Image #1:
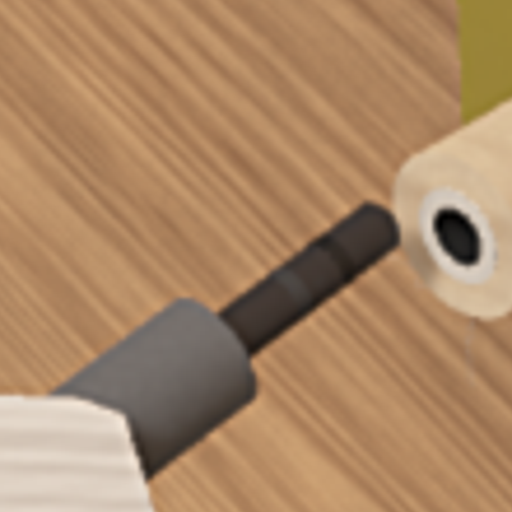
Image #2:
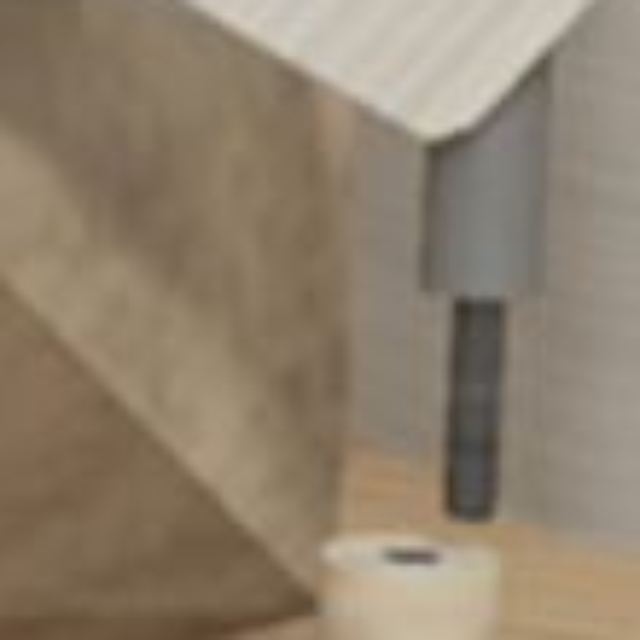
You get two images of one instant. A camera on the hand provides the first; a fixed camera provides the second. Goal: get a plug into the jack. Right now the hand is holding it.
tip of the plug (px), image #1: (386, 220)
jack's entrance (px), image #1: (457, 236)
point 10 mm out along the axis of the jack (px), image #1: (335, 310)
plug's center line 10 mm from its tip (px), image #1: (264, 313)
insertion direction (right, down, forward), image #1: [0.81, -0.49, 0.32]
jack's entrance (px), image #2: (411, 557)
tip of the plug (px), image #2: (469, 520)
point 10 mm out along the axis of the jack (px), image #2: (422, 400)
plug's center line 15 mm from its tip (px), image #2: (480, 278)
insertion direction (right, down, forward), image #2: [-0.08, 0.96, 0.28]
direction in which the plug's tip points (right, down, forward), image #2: [-0.05, 0.99, 0.13]
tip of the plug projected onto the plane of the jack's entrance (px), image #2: (466, 561)
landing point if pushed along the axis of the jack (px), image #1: (418, 202)
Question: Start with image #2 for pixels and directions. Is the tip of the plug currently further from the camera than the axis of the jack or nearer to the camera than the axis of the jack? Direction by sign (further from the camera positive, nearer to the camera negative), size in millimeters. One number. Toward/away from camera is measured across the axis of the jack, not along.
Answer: 0
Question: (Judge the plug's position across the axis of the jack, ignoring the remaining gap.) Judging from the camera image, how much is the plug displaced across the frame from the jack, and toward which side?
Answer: 3 mm toward the right
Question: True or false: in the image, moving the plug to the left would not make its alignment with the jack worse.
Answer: True
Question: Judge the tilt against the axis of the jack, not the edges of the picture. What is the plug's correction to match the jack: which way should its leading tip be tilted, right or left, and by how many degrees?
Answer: Left, 1.5 degrees
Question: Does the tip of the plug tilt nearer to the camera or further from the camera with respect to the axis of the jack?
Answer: nearer
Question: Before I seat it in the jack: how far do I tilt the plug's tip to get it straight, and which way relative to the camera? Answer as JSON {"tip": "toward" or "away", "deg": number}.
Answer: {"tip": "away", "deg": 8.6}
